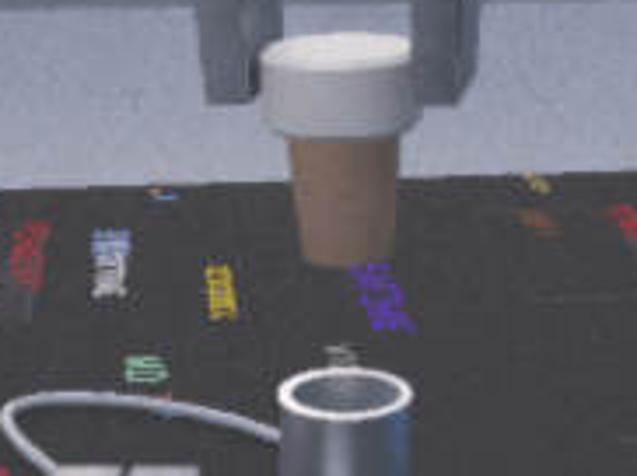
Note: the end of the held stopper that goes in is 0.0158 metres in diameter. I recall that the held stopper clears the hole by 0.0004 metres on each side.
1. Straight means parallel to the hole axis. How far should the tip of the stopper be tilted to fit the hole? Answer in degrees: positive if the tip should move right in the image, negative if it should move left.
-1.8°
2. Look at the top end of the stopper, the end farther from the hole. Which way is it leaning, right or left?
Left
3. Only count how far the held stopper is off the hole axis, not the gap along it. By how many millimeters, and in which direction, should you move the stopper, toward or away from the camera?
2.5 mm away from the camera
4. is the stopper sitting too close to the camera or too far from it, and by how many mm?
too close to the camera, 2.5 mm
